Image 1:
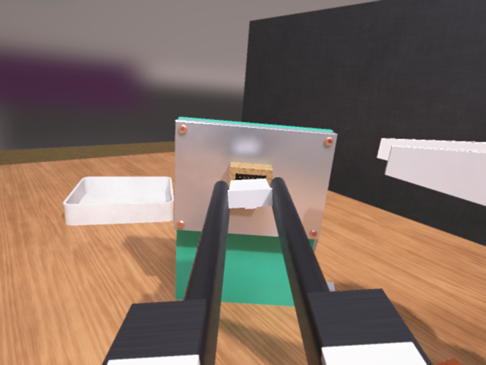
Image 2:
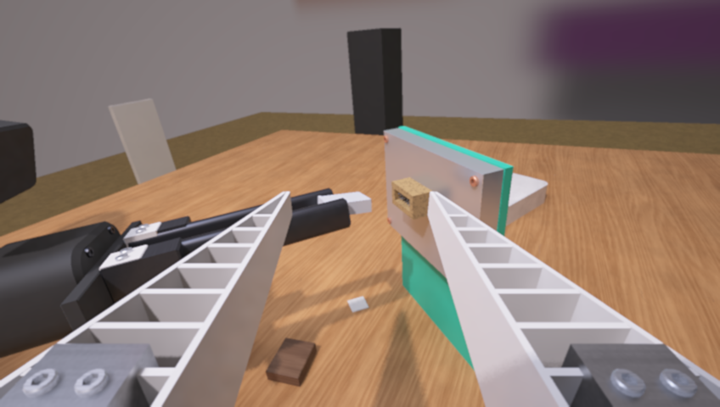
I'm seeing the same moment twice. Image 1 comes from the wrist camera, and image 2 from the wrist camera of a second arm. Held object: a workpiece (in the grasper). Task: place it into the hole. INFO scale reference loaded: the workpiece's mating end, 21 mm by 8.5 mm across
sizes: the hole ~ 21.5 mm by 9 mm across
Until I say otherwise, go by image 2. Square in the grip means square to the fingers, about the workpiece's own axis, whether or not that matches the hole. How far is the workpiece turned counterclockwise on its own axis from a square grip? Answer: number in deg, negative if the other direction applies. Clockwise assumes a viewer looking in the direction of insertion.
-1
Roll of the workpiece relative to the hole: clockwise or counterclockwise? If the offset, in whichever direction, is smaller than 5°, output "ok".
counterclockwise
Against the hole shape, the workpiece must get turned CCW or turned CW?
CW
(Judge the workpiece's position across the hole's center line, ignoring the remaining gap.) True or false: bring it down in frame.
True
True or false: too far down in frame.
False
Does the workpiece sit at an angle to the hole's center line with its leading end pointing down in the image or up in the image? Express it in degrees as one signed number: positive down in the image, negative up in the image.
+6
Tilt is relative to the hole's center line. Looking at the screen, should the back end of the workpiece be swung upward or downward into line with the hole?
downward
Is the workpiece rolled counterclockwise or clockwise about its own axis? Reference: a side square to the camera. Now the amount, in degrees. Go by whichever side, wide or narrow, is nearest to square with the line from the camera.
clockwise, 17°
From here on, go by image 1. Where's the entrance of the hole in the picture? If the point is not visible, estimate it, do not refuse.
[250, 180]
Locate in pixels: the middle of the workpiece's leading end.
[248, 186]
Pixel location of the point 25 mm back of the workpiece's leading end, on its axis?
[250, 196]
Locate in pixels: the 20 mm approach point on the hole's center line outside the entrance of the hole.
[251, 190]
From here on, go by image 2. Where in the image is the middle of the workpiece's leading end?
[365, 201]
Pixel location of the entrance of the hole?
[401, 199]
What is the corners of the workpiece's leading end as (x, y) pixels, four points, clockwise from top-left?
[359, 191], [371, 199], [371, 211], [359, 203]
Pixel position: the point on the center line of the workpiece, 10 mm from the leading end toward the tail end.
[351, 203]
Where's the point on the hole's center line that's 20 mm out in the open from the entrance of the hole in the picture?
[375, 206]
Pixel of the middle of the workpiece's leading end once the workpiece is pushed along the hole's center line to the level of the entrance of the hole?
[400, 192]
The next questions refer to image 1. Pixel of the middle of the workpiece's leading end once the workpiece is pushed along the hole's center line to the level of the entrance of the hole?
[247, 174]
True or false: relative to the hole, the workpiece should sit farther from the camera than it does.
True
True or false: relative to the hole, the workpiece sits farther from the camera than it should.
False
